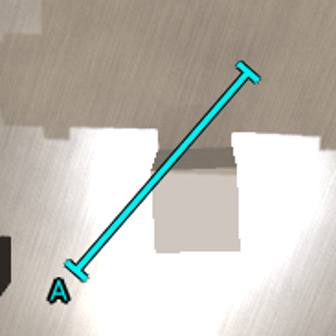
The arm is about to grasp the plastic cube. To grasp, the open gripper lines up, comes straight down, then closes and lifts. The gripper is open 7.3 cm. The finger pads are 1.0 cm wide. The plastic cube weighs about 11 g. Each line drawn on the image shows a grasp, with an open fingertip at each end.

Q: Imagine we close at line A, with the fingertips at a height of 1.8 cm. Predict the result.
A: A finger catches its edge, and pushes it aside.
